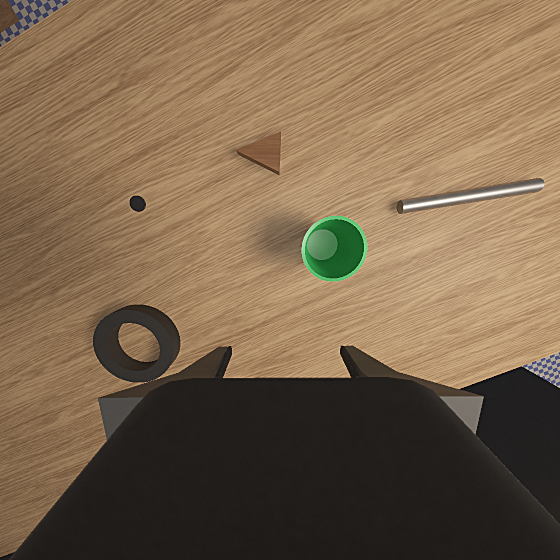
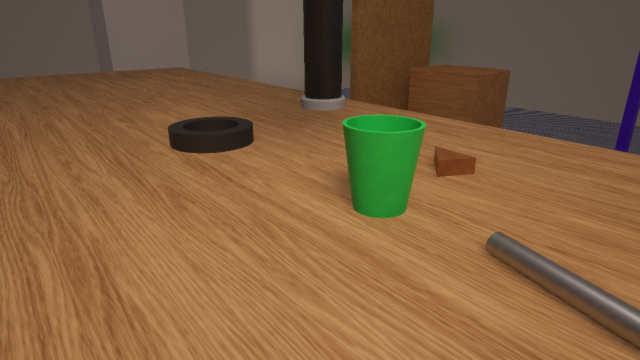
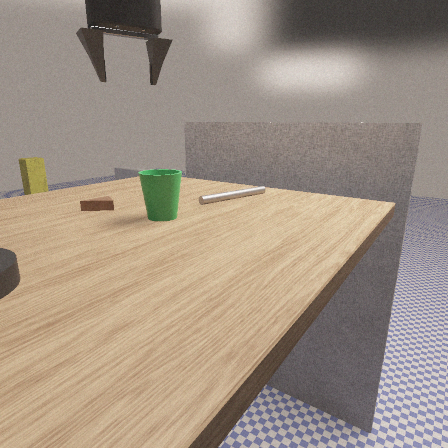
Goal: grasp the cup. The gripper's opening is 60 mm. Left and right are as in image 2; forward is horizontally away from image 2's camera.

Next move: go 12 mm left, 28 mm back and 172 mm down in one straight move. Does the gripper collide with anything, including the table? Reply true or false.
false
